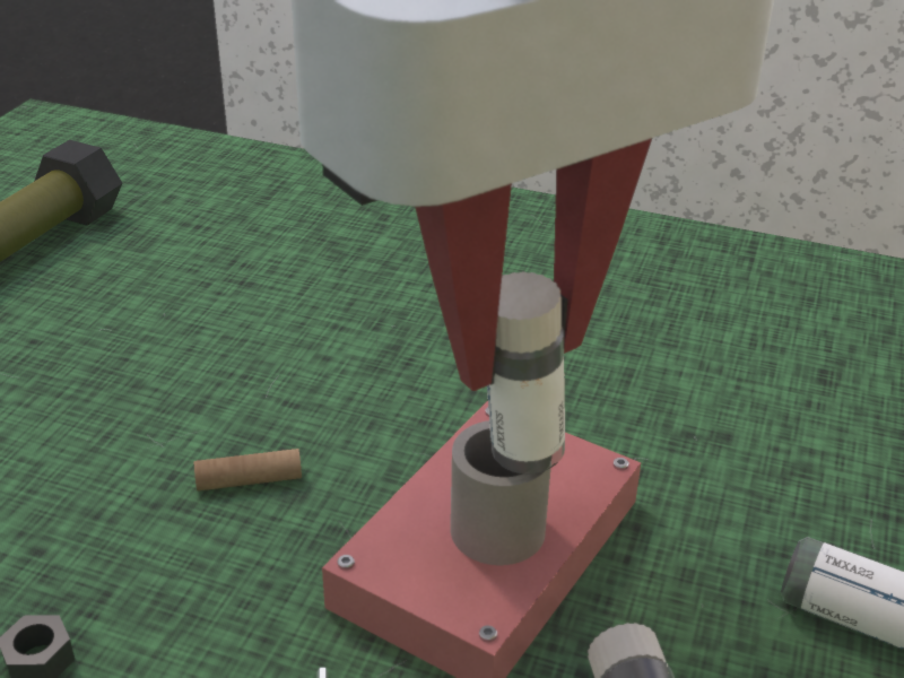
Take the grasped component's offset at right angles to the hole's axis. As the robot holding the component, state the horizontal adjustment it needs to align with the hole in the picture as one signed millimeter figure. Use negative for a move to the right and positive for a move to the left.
+8.4 mm
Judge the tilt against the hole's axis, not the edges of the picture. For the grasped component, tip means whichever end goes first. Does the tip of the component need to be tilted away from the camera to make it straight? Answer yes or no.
no
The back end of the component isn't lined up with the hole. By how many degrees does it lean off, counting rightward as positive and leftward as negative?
-5°
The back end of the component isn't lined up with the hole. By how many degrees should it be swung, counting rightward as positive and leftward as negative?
+5°
